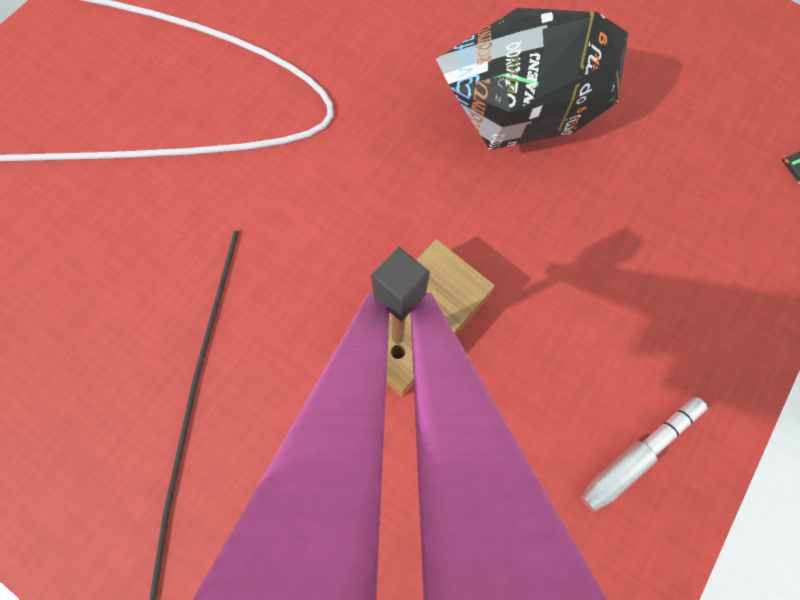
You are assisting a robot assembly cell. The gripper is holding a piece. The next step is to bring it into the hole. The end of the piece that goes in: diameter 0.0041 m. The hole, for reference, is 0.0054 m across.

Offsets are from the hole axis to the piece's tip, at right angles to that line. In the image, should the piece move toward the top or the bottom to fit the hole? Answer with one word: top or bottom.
bottom
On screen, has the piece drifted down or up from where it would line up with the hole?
Up
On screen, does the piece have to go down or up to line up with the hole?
Down
